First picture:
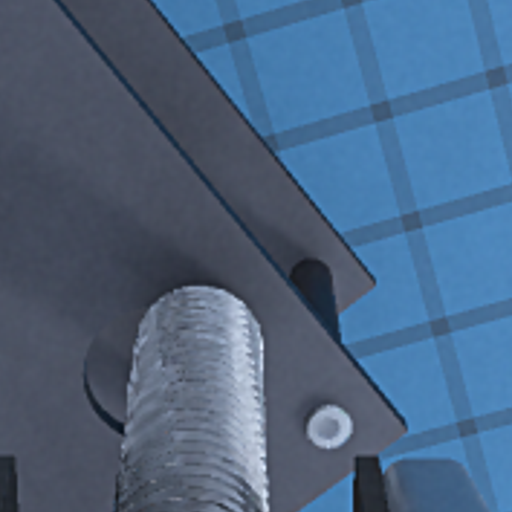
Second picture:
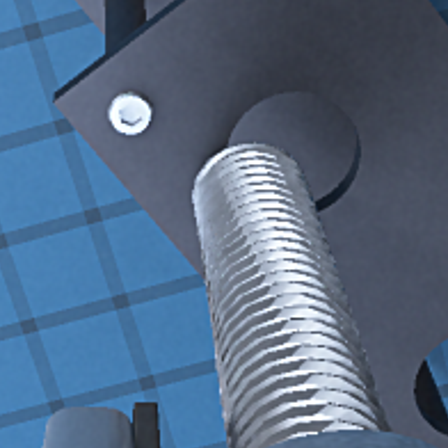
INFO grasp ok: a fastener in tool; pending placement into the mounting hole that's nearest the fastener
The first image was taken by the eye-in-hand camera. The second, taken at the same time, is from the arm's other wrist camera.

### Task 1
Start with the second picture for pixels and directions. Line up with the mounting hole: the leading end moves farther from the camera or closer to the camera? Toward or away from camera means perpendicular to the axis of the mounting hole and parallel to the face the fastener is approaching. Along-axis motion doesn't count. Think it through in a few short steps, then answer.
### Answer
The second picture: leading end at [250, 194], mounting hole at [293, 155]
The first picture: leading end at [199, 342], mounting hole at [154, 376]
Let g be the gap along the axis, d the offset away from the second picture's camera, and s the offset to the right in the second picture
s ≈ -5.2 mm
In the second picture it looks 2.4 mm out along the axis: 0.37 g + 0.93 d + 0.04 s = 2.4
In the first picture it looks -3.6 mm out along the axis: 0.34 g - 0.86 d + 0.37 s = -3.6
Solving: g = 1.1 mm, d = 2.4 mm
Final answer: Closer
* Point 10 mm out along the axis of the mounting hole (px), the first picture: [150, 414]
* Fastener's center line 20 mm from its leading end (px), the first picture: [195, 420]
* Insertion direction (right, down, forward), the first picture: [0.00, -0.40, 0.92]
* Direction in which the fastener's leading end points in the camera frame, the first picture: [0.00, -0.40, 0.92]
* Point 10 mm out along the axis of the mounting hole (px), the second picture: [305, 192]
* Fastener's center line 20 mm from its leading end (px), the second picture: [270, 277]
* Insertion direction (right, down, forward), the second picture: [0.00, -0.41, 0.91]
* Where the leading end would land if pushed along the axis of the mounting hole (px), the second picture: [249, 190]
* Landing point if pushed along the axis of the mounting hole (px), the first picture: [199, 339]
